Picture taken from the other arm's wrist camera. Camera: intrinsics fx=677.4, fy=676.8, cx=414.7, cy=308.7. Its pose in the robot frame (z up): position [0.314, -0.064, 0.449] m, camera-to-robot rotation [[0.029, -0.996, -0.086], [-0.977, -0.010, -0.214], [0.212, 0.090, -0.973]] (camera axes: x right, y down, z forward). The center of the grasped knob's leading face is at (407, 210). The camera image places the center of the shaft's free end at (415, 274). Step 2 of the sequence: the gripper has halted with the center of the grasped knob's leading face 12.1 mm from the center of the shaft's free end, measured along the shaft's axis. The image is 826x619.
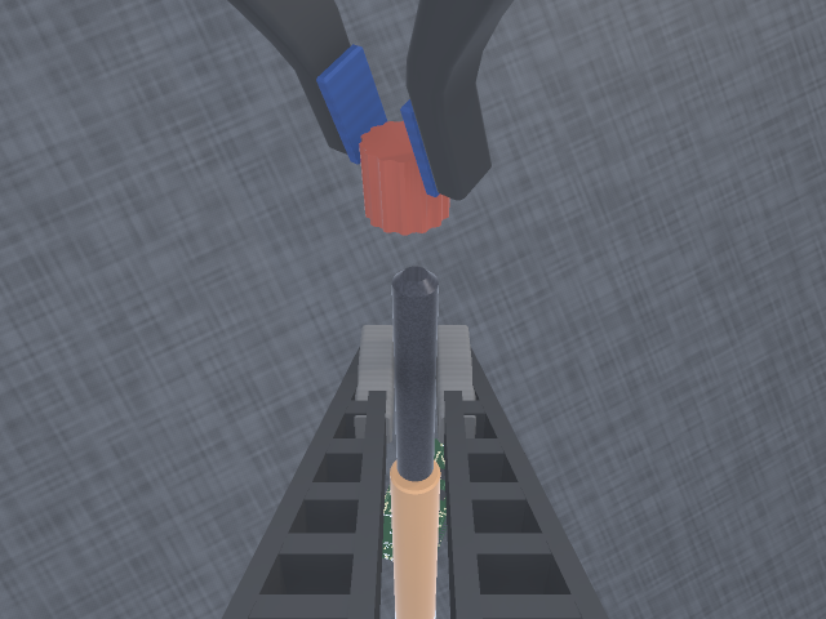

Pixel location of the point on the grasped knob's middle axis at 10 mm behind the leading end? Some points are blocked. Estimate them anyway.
(405, 160)
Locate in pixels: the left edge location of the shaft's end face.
(402, 274)
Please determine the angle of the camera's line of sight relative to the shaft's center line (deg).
53
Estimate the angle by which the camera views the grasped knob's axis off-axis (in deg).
57
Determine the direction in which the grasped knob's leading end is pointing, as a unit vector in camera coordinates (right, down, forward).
[0.03, 0.75, 0.66]
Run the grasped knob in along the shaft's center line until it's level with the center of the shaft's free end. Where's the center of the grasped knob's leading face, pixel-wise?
(408, 266)
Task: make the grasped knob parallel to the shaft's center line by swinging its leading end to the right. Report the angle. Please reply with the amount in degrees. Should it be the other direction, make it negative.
-1
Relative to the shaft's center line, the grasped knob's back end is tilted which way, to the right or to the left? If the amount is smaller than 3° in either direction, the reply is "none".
none
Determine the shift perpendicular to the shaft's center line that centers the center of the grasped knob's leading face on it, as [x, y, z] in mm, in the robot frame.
[-1.3, -0.9, 2.2]
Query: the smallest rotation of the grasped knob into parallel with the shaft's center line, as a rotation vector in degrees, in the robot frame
[1, 1, -2]
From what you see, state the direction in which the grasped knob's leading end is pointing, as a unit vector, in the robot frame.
[-0.81, -0.17, -0.57]
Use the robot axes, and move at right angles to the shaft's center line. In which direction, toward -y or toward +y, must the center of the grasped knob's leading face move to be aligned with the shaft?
-y
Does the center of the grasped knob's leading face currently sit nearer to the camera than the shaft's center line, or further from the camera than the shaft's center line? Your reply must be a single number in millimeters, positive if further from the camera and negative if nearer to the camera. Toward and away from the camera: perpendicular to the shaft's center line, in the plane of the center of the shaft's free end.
2.4
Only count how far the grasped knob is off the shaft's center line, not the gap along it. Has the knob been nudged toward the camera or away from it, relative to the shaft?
Away from it
